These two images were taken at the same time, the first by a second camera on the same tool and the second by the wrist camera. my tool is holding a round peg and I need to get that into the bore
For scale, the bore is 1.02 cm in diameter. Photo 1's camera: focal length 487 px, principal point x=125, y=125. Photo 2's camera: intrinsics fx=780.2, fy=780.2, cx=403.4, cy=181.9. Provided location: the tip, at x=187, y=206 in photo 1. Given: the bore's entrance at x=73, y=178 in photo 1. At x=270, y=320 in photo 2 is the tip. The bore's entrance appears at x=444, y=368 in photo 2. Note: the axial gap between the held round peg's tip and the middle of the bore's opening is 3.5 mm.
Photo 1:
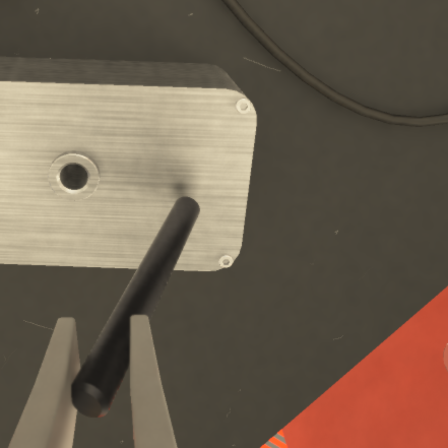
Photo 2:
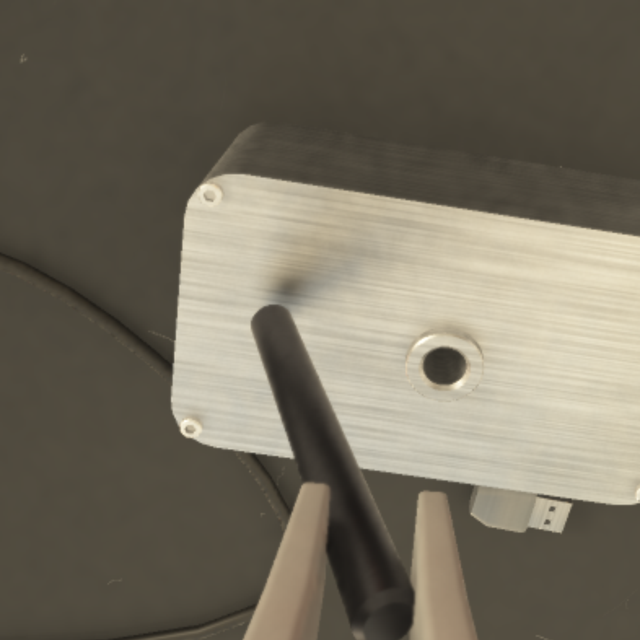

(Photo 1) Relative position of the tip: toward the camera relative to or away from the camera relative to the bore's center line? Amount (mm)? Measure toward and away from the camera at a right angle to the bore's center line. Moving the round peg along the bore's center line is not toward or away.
9 mm away
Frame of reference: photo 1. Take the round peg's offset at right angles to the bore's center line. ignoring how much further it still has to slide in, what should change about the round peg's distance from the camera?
make it closer
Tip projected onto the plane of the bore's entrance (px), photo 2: x=273, y=313
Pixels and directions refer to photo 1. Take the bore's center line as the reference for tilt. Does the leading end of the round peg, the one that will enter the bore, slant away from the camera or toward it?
toward
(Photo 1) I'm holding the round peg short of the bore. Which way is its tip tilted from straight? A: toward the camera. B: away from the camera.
A
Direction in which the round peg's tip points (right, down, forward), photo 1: [0.36, -0.35, 0.87]
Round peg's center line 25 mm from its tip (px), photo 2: x=294, y=381
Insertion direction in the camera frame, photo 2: [0.02, -0.33, 0.94]
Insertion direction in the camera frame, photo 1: [0.02, -0.32, 0.95]
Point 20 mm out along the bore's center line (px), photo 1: x=66, y=204
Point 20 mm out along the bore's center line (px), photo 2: x=447, y=422
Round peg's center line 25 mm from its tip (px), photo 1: x=167, y=246
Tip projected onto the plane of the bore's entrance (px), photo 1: x=186, y=202
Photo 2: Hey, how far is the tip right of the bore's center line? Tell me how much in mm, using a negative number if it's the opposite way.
-41
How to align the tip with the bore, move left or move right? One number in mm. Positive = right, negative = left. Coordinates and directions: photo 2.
41
